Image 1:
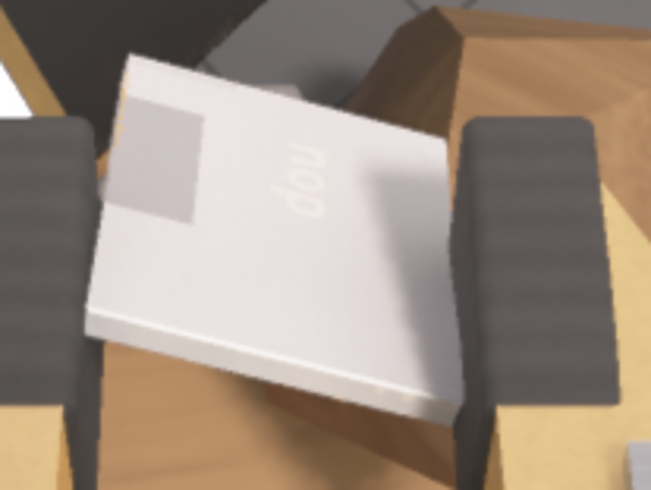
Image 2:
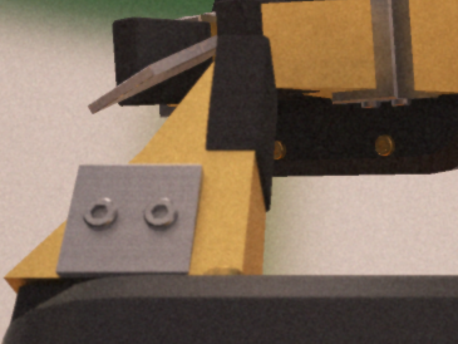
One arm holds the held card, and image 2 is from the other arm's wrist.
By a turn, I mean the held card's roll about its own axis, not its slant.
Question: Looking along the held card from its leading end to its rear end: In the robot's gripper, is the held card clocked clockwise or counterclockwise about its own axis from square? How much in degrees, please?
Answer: counterclockwise, 16 degrees

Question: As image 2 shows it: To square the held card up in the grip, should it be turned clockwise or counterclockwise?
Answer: clockwise

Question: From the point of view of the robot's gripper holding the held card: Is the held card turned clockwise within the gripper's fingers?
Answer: yes

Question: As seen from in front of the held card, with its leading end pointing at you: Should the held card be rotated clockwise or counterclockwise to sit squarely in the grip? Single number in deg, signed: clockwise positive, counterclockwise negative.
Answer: 16
